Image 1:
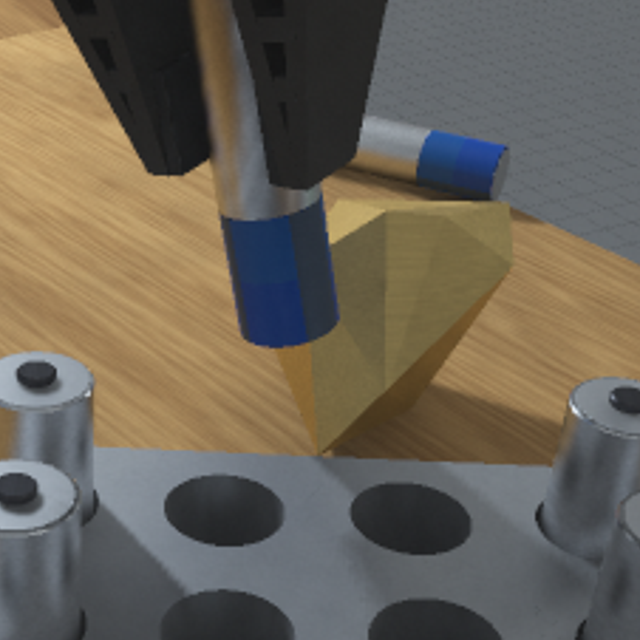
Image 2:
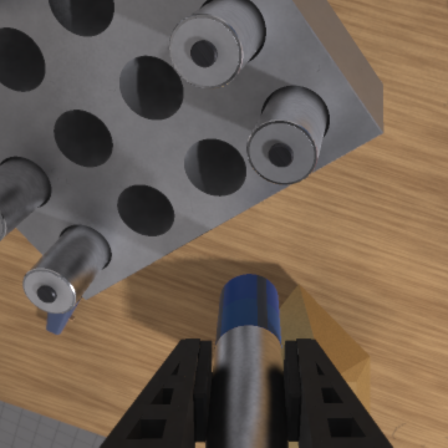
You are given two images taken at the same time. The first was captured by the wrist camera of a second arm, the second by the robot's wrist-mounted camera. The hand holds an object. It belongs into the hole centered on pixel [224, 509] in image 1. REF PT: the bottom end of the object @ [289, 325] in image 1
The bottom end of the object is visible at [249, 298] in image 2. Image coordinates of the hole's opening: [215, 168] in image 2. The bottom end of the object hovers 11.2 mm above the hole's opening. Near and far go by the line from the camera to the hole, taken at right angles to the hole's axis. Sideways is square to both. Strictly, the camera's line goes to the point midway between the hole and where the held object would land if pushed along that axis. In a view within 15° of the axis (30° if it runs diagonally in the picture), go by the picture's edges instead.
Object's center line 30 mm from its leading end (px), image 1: [257, 123]
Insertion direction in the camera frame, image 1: [-0.04, 0.82, 0.57]
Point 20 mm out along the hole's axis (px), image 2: [188, 211]
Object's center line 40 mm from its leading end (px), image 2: [247, 435]
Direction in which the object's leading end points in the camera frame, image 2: [-0.03, -0.34, 0.94]
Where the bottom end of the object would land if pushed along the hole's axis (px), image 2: [258, 269]
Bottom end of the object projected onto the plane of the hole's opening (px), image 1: [283, 392]
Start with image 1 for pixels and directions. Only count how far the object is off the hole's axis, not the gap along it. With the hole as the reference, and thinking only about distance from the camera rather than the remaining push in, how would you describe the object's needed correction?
Closer to the camera
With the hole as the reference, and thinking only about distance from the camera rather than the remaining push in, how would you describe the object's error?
Further from the camera than the target
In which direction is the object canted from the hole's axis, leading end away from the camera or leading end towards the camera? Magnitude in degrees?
Towards, 2°
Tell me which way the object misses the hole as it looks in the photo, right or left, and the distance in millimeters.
Right, 6.6 millimeters
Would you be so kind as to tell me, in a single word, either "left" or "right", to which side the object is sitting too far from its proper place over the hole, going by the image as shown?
right
